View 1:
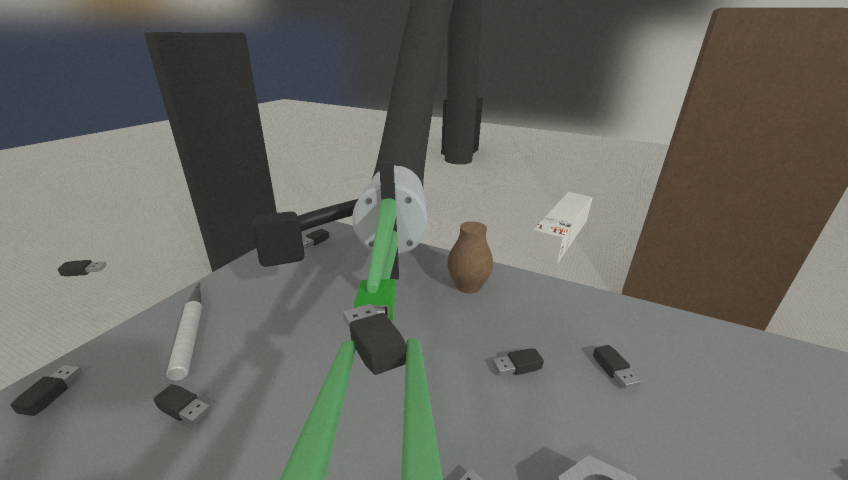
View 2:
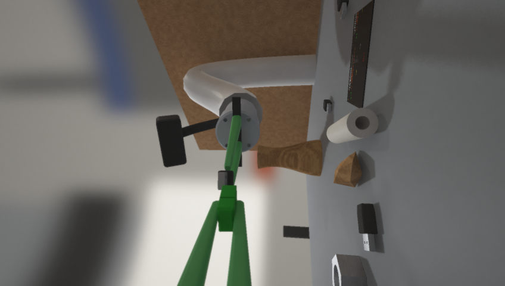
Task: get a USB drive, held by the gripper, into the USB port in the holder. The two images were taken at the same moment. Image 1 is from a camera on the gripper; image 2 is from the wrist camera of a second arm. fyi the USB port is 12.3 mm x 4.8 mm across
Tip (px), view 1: (357, 311)
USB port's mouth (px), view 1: (373, 311)
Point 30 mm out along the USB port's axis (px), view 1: (365, 354)
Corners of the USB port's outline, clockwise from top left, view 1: (359, 307), (387, 306), (387, 316), (360, 316)
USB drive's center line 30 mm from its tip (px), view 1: (386, 353)
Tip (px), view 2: (221, 181)
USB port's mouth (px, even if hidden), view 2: (229, 196)
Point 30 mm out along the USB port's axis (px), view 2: (233, 174)
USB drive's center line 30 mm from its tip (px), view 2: (227, 179)
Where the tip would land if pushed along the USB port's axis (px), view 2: (219, 189)
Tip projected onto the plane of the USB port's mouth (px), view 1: (361, 298)
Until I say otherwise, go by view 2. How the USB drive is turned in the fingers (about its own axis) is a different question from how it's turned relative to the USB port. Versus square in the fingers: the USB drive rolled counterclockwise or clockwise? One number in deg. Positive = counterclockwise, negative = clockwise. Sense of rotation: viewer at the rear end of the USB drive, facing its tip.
-1
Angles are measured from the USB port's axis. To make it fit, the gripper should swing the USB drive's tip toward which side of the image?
Right
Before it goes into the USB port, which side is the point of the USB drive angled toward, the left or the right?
It's angled toward the left.
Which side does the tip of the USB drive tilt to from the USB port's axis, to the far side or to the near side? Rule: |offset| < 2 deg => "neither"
Near side
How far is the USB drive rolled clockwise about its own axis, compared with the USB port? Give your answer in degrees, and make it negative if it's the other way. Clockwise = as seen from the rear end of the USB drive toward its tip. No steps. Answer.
0
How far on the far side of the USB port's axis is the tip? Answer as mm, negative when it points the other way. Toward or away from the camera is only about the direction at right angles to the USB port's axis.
-3.5
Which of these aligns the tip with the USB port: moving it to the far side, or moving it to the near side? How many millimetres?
Far side, 3.5 mm
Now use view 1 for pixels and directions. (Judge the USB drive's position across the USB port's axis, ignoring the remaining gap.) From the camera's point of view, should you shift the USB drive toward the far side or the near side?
The far side
